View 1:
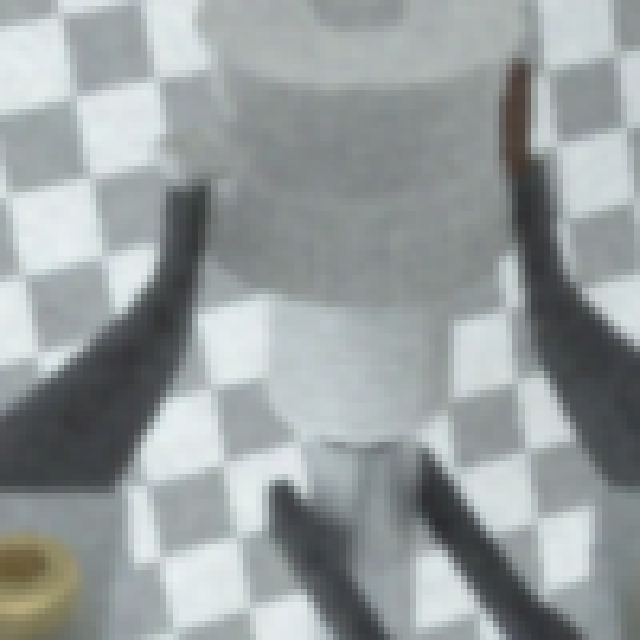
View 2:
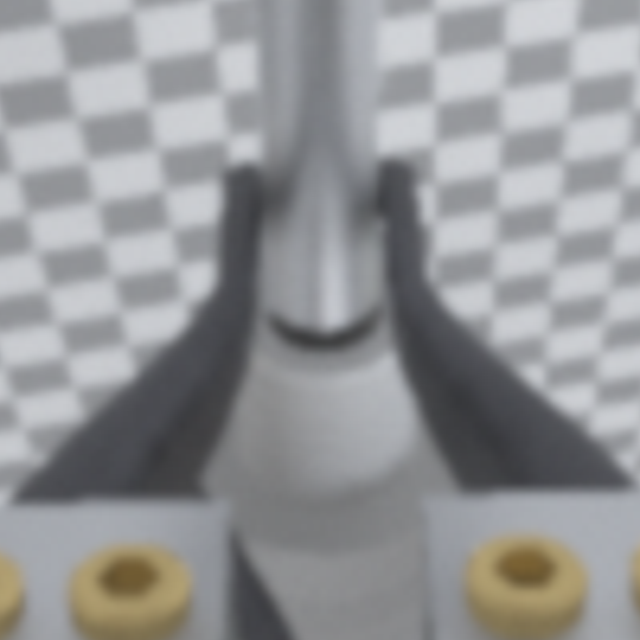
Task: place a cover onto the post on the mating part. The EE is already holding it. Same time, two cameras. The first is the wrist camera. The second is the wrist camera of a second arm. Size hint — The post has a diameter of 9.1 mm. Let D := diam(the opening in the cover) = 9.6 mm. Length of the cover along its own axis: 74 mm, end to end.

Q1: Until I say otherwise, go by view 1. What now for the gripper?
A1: It's lined up and straight, so guide it straight on.
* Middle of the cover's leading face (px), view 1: (359, 389)
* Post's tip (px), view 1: (362, 417)
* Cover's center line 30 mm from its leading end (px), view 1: (359, 48)
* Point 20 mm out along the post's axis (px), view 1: (361, 198)
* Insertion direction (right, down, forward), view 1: [0.01, 0.92, 0.40]
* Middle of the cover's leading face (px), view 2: (324, 310)
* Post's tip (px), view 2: (322, 288)
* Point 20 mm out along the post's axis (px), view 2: (325, 458)
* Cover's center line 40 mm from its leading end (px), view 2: (329, 624)
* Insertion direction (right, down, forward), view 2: [-0.01, -0.82, -0.57]
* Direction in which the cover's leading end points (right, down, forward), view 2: [-0.01, -0.82, -0.57]
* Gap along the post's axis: 0.0026 m
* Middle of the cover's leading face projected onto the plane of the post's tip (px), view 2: (323, 287)
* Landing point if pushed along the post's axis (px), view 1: (360, 417)
